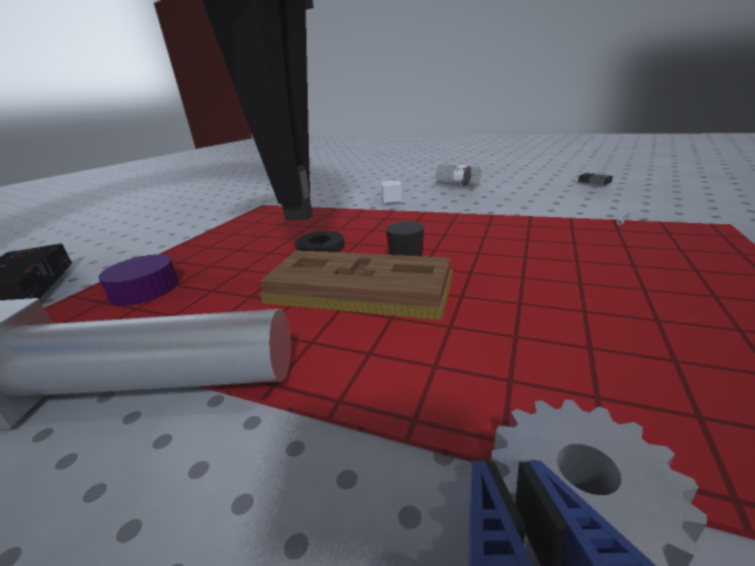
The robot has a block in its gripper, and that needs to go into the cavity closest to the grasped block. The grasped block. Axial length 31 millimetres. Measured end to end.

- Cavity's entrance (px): (310, 263)
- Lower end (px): (299, 218)
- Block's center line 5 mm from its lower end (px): (297, 210)
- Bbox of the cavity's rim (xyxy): [290, 258, 329, 268]
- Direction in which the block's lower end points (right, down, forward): [0.07, 0.88, 0.47]
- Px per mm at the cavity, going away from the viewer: 0.6
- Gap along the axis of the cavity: 30.5 mm
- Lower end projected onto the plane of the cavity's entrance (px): (307, 263)
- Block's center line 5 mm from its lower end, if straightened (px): (297, 210)
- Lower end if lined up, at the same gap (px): (302, 218)
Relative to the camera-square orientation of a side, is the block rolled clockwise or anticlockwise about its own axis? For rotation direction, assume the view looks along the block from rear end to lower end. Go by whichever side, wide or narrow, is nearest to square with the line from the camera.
Clockwise
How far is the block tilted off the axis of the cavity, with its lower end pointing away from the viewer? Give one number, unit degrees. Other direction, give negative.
0
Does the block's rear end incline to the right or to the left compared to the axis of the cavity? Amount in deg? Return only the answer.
0°
